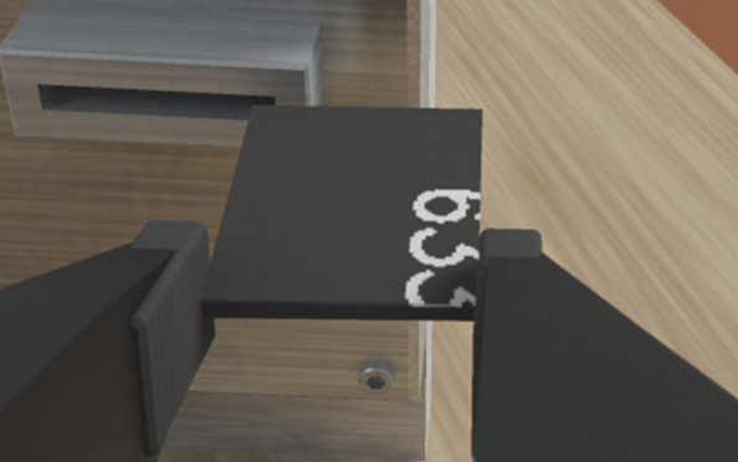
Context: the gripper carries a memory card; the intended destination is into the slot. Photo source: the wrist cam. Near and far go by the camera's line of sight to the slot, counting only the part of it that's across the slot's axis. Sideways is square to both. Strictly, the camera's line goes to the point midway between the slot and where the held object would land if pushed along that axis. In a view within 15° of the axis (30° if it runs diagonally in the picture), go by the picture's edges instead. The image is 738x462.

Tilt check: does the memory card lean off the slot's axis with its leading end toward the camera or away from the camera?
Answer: Toward
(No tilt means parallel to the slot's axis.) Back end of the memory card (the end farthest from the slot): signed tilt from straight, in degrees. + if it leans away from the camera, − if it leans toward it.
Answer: 3°
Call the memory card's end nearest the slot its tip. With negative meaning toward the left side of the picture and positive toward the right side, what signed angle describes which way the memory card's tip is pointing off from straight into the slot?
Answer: -2°
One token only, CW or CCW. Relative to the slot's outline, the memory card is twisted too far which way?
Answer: CCW
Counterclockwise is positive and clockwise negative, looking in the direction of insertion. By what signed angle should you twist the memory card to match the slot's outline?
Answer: -2°
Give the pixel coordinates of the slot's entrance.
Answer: (158, 103)
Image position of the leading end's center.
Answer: (368, 114)
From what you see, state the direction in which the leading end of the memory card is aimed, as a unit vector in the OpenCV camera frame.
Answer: [-0.01, -0.66, 0.75]
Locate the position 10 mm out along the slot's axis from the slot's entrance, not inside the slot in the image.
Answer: (135, 151)
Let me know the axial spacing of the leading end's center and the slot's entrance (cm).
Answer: 0.19
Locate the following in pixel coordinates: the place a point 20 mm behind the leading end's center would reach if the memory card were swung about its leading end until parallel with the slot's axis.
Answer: (346, 218)
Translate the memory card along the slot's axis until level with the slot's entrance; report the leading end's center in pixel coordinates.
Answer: (370, 105)
